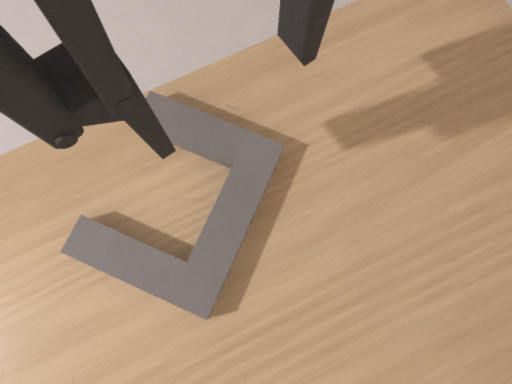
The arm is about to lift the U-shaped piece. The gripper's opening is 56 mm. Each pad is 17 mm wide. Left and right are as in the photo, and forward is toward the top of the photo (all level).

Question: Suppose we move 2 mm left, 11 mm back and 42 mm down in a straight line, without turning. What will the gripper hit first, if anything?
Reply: Nothing
